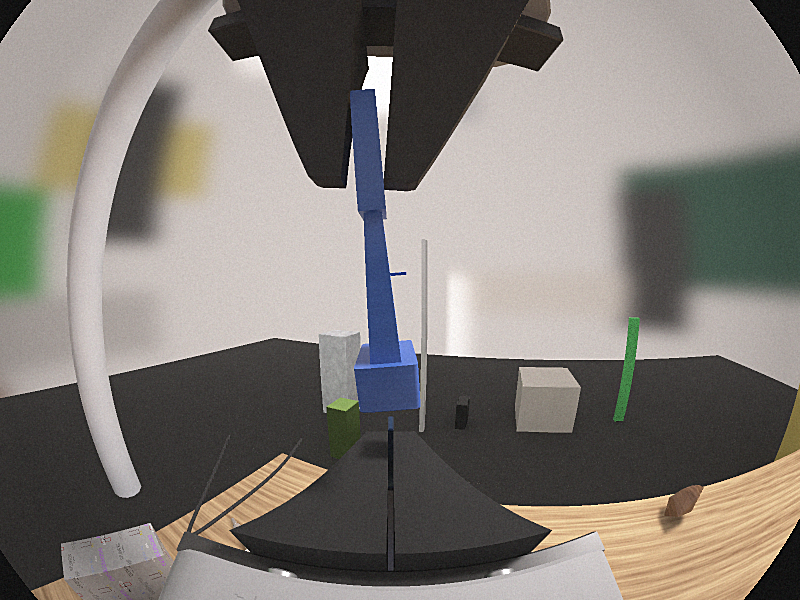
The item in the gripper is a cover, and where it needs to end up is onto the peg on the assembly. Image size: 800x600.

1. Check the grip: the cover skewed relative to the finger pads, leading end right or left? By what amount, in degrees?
9 degrees right
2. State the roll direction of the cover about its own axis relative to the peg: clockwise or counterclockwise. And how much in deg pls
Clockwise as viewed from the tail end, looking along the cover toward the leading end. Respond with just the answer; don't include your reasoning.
0 degrees
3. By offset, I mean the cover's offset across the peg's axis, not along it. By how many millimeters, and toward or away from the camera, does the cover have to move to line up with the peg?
8.8 mm away from the camera.
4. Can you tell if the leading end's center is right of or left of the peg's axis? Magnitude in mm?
0.1 mm left
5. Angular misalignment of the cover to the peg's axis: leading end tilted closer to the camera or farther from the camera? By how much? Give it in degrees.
0 degrees
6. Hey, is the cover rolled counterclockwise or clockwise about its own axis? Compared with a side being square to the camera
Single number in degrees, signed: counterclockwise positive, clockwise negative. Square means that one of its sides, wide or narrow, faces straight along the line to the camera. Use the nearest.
-2
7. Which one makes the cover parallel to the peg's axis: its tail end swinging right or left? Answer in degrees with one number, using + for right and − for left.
+5
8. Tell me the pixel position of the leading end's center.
[390, 392]
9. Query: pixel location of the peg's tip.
[390, 422]
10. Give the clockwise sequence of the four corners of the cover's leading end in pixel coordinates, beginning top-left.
[366, 379], [414, 375], [421, 409], [359, 413]
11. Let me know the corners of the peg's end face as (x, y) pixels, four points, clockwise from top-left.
[388, 415], [393, 415], [393, 429], [387, 429]
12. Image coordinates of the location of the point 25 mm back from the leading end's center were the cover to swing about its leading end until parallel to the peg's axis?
[390, 270]
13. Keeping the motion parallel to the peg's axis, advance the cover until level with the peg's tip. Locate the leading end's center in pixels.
[390, 441]
